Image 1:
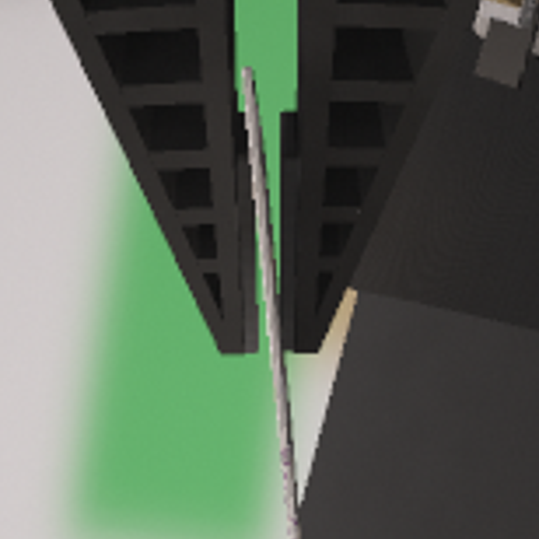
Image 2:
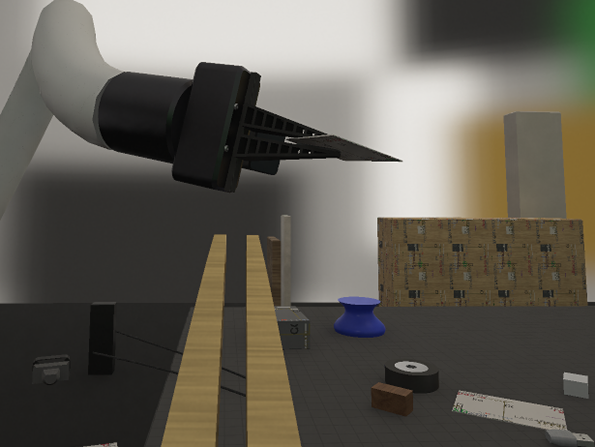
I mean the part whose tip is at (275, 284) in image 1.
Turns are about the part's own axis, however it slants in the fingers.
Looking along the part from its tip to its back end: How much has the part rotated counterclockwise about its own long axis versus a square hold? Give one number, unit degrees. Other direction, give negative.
-5
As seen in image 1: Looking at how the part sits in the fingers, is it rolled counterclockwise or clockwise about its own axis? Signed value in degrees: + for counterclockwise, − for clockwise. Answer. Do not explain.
5
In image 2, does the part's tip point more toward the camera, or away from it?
Toward
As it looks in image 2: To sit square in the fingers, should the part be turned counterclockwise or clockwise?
Counterclockwise
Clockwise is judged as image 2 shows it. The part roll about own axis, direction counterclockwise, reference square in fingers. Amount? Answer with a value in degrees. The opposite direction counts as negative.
-5
